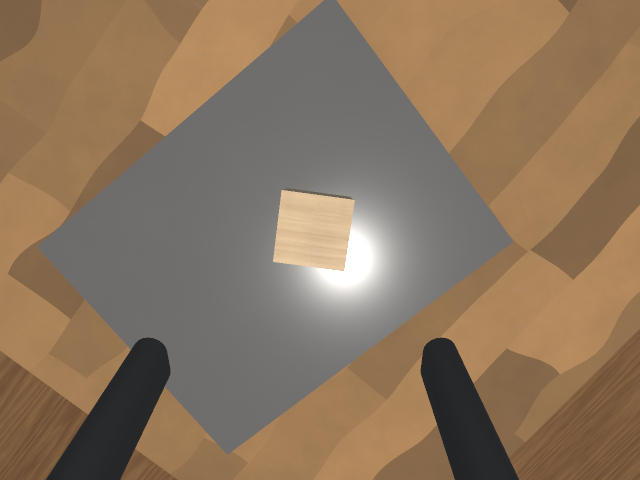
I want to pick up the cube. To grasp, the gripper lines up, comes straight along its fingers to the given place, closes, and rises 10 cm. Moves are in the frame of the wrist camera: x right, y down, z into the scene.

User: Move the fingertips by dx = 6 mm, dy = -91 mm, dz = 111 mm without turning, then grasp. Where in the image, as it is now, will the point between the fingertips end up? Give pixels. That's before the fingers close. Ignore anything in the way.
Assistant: (314, 177)

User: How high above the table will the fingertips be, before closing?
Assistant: 36 mm

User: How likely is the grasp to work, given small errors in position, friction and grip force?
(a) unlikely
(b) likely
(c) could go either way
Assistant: a
